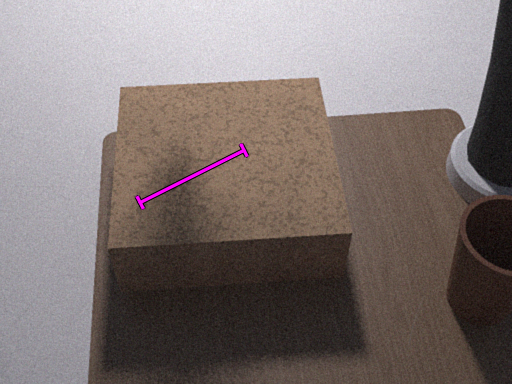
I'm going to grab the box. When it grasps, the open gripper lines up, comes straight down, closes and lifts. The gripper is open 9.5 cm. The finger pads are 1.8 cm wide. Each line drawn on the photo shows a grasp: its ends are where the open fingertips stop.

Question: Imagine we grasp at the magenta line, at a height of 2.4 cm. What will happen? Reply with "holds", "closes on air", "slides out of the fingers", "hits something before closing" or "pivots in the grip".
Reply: hits something before closing
